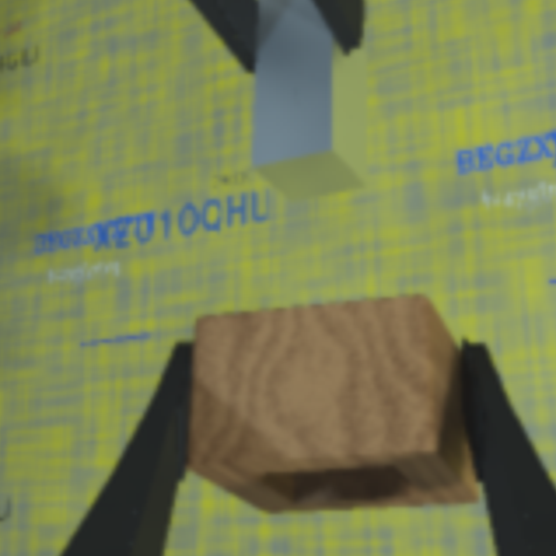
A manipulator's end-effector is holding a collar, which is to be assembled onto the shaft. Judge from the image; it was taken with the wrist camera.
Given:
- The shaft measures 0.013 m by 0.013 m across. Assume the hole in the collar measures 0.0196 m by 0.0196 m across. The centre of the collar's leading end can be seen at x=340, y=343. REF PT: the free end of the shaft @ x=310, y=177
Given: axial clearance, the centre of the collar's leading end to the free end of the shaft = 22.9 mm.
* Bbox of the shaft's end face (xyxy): [251, 149, 368, 202]
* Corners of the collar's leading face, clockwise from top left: x=191, y=316, x=427, y=292, x=472, y=367, x=270, y=384
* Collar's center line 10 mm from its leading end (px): x=340, y=412
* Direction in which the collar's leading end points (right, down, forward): [0.01, -0.86, 0.51]
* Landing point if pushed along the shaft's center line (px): x=340, y=200

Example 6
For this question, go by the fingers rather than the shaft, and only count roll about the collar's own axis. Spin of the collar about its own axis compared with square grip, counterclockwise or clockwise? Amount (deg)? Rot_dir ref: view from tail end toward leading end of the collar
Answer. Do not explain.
17° counterclockwise

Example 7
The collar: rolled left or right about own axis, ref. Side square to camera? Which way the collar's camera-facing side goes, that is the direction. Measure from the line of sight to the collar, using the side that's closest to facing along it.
Left

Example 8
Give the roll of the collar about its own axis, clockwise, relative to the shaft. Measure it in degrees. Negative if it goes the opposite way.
8

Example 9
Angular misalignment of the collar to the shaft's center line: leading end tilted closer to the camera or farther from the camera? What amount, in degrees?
0°

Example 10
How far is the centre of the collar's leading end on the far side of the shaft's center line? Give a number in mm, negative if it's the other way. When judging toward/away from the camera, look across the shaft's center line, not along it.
7.8

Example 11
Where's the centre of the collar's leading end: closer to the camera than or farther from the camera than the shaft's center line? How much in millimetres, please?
7.8 mm farther

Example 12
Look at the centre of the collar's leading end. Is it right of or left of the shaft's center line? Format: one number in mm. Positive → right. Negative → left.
4.5

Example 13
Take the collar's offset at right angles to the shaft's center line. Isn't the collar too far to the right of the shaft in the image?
Yes
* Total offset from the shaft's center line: 9.0 mm
